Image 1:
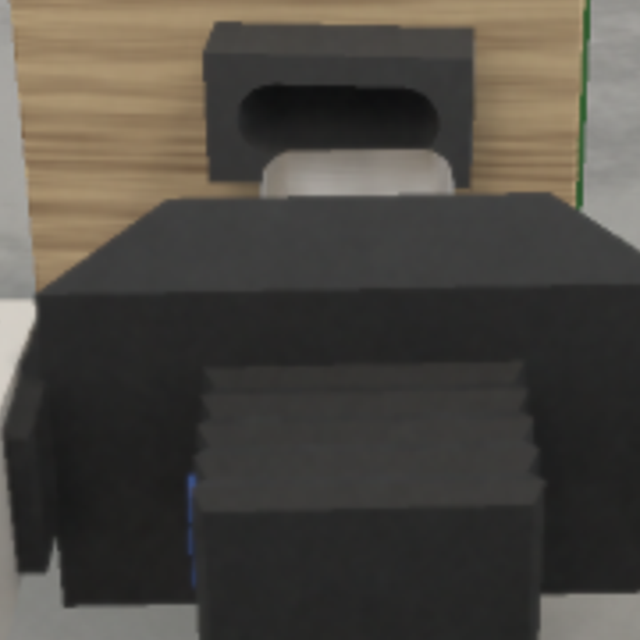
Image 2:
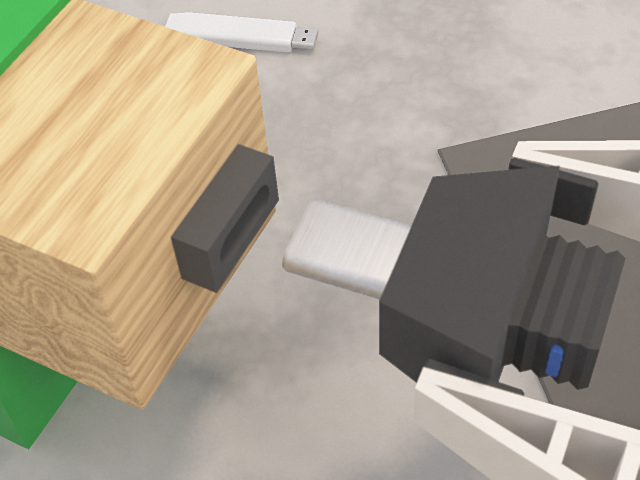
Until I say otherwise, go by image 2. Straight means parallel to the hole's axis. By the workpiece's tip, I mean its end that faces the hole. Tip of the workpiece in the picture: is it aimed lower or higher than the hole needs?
lower
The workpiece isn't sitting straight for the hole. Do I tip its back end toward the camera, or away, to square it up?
Toward
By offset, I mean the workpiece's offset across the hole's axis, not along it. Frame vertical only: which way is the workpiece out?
Toward the top
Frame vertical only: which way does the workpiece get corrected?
Toward the bottom
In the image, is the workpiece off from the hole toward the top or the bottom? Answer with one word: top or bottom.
top
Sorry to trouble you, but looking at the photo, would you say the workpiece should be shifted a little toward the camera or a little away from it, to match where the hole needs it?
toward
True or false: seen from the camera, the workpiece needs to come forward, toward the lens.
True
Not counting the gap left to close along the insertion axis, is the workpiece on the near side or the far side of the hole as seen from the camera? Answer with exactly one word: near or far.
far
